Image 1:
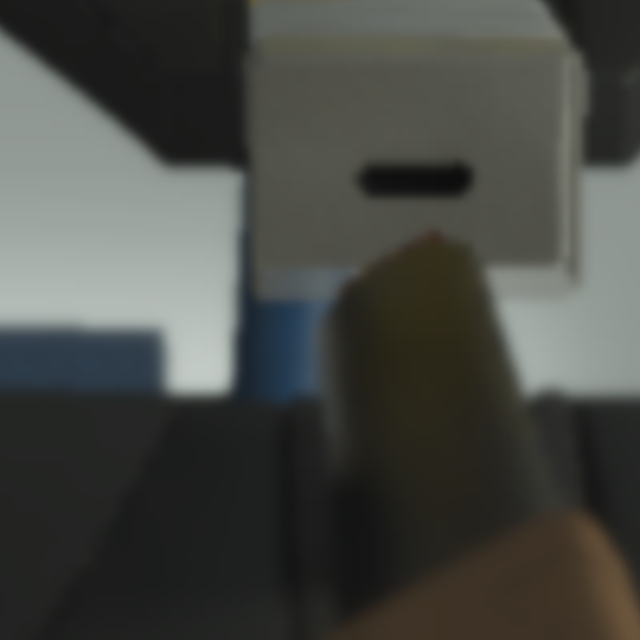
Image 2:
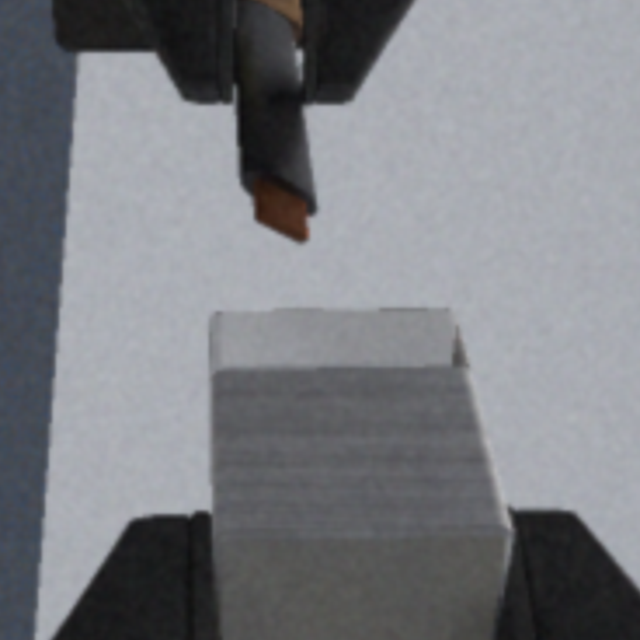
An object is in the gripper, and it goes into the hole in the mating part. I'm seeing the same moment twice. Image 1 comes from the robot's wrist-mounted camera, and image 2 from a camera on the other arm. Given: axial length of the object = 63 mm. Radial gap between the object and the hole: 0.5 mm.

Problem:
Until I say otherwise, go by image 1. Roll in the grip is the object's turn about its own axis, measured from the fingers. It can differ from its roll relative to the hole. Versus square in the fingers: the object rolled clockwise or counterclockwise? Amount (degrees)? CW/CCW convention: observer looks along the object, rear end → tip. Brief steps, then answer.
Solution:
Across its tip, its midline runs from (339, 296) to (443, 235)
Square in the fingers, that would run from (330, 267) to (452, 265)
So it's rolled about 31° counterclockwise
Answer: Counterclockwise, 31°
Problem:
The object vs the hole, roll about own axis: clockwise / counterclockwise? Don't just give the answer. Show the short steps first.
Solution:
Across its tip, its midline runs from (339, 296) to (443, 235)
Matched to the hole, that would run from (330, 266) to (452, 266)
So it's rolled about 31° counterclockwise
Answer: Counterclockwise
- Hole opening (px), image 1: (415, 179)
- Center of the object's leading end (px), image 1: (391, 266)
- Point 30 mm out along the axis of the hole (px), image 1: (451, 310)
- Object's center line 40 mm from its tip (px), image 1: (445, 540)
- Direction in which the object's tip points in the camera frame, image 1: [0.04, -0.18, 0.98]
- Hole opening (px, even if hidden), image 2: (329, 378)
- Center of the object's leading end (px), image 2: (282, 228)
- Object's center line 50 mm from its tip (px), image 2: (261, 14)
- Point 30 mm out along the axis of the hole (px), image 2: (305, 192)
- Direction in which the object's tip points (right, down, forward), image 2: [0.01, 0.58, -0.81]
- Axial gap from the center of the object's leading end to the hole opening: 24.6 mm
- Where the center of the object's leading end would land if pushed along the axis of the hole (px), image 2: (297, 387)
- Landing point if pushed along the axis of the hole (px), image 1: (371, 165)
